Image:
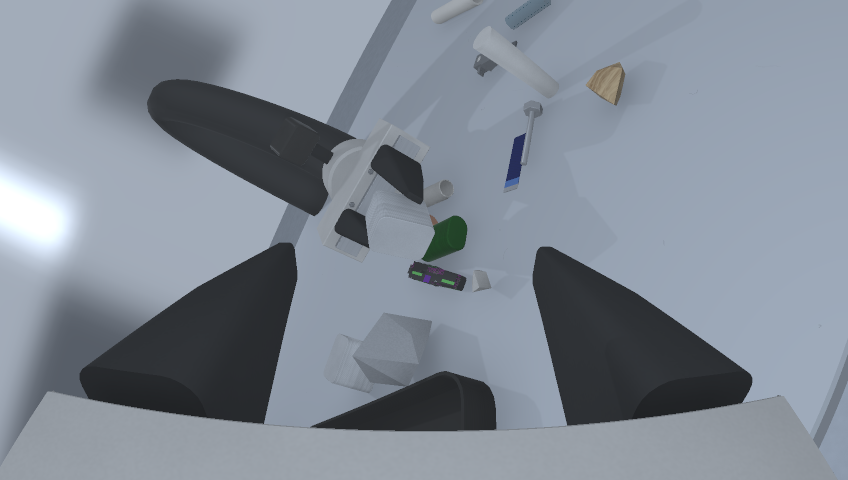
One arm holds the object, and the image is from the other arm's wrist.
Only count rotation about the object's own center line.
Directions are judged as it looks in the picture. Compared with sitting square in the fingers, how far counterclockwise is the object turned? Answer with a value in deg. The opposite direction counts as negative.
14

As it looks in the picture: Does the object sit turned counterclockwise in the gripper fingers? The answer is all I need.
yes

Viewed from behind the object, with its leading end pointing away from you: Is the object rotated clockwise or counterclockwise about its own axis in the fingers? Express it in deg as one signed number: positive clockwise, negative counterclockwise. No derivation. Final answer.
14
